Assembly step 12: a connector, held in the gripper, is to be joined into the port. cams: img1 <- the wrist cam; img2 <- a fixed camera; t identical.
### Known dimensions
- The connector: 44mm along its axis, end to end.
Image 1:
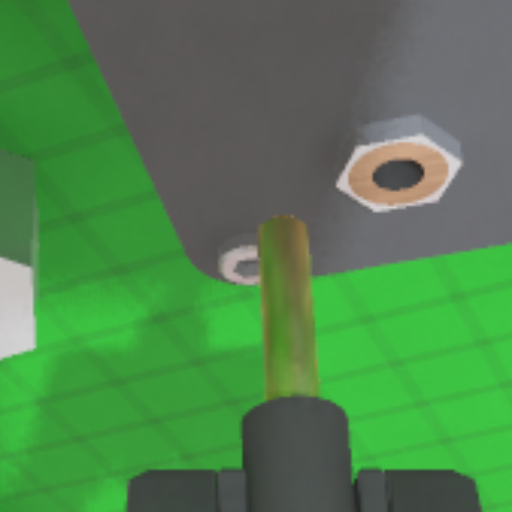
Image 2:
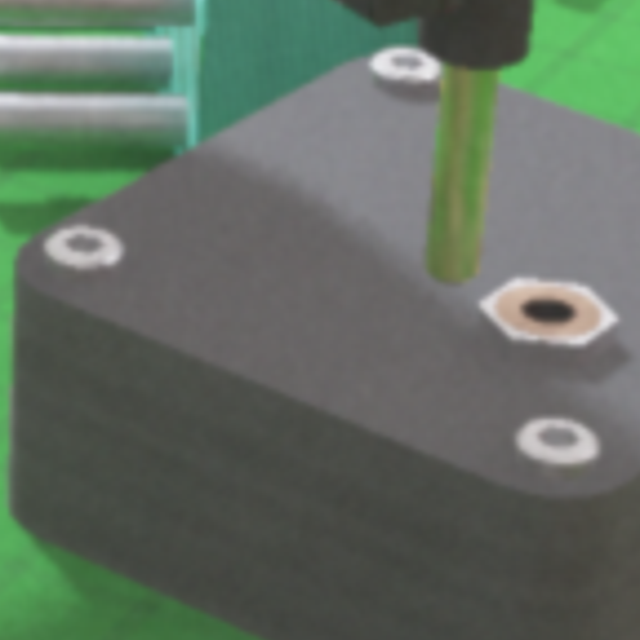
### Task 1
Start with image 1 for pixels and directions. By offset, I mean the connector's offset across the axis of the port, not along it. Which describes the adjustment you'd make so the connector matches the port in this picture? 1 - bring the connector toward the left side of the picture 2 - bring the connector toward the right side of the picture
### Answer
2
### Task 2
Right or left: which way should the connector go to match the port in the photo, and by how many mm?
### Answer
Right, 9.5 mm
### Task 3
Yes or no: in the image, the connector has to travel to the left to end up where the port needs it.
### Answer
No
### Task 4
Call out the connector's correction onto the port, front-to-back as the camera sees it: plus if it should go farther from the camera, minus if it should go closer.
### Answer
+2.1 mm
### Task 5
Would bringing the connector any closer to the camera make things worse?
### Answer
Yes
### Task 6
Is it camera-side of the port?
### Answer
Yes.
